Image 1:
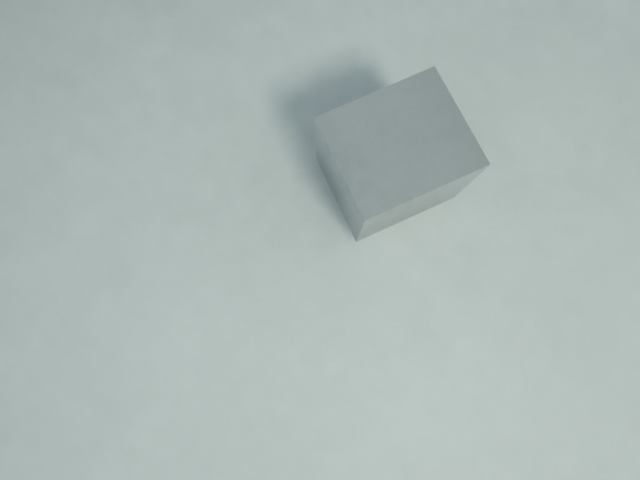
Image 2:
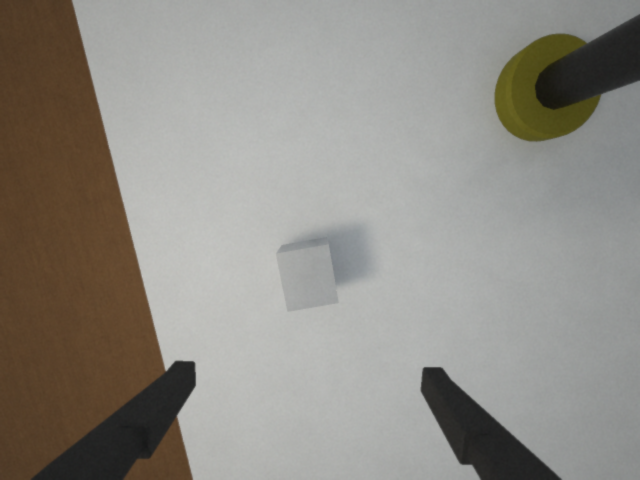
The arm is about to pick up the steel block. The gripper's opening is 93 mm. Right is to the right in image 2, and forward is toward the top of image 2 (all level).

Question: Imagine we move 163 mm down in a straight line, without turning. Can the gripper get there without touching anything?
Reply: Yes
